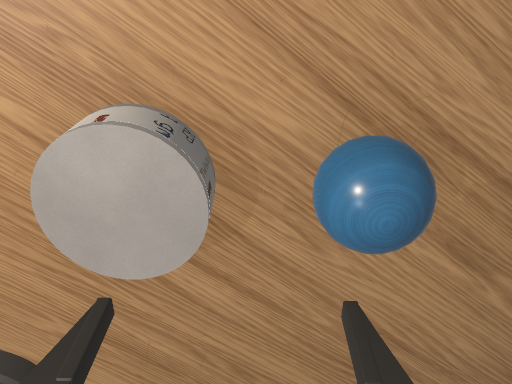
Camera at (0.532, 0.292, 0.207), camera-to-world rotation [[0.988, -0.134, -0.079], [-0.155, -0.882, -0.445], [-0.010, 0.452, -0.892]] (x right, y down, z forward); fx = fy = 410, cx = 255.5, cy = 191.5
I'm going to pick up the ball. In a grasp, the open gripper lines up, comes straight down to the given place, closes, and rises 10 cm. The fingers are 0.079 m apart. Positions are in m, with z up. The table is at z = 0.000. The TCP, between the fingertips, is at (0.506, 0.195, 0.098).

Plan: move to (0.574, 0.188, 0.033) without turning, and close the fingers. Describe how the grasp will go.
It's held firmly, and lifts cleanly.

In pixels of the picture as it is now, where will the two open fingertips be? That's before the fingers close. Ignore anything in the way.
(296, 205) and (460, 207)
